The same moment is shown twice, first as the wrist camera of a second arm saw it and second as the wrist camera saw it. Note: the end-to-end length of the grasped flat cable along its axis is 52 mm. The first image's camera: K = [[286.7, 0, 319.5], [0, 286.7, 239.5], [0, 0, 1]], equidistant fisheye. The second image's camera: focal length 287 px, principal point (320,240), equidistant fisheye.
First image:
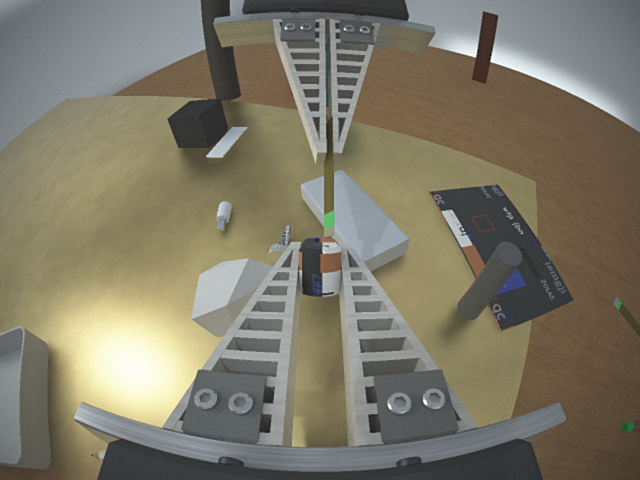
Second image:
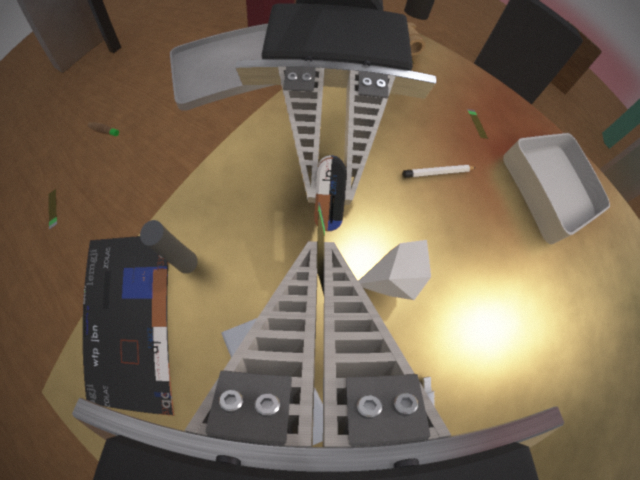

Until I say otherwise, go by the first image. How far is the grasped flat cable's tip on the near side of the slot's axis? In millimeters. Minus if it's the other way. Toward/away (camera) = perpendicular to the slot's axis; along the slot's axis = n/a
-2.3
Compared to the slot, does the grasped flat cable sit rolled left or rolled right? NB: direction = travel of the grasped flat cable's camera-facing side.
right
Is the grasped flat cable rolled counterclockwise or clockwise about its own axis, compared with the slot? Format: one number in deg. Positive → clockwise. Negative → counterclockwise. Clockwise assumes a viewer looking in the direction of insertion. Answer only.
-15
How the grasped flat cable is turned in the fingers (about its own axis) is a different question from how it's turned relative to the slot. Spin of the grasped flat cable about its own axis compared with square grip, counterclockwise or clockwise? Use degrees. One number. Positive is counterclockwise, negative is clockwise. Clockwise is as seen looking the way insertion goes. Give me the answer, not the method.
+12
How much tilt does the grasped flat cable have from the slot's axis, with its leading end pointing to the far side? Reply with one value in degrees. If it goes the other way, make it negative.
-9
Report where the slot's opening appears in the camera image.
(316,240)
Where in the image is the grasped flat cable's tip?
(329,236)
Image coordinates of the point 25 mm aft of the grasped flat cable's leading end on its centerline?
(328,178)
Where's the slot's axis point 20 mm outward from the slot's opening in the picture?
(316,191)
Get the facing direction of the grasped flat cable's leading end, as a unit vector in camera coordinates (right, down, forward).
[0.00, 1.00, -0.05]
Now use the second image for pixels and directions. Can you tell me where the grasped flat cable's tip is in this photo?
(321,214)
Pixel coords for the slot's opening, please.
(332,209)
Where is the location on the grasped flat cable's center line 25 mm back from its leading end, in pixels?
(321,241)
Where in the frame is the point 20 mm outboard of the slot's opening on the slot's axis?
(333,223)
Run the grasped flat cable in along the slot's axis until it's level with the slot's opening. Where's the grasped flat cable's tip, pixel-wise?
(321,213)
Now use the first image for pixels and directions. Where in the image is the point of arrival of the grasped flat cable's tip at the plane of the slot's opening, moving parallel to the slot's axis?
(329,239)
